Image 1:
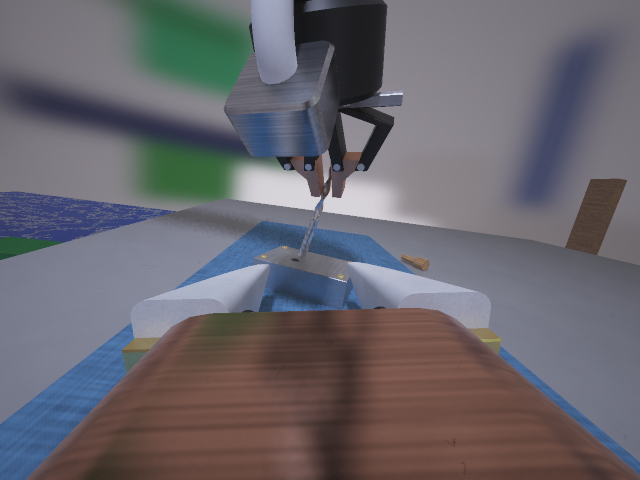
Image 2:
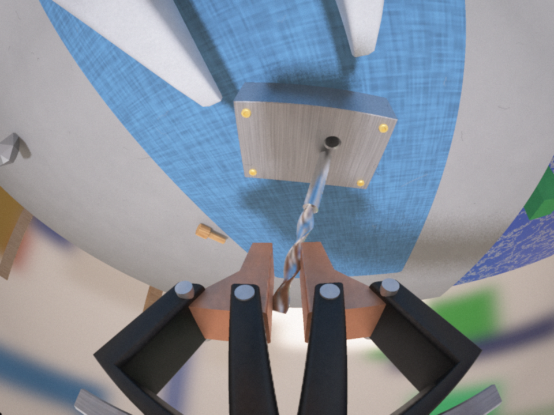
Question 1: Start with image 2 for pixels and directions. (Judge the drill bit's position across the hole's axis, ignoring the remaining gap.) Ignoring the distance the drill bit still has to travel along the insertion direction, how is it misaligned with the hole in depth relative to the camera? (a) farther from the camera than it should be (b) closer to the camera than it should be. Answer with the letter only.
a
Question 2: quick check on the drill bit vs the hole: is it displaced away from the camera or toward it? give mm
away from the camera, 6.2 mm
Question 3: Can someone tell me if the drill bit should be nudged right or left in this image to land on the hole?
It should be nudged right.
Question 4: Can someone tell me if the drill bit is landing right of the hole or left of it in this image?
It's landing left of it.
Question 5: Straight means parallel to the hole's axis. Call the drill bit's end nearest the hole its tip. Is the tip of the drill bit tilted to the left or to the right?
The tip is tilted to the right.
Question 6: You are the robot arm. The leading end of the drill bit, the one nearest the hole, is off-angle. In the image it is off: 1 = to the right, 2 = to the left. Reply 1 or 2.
1
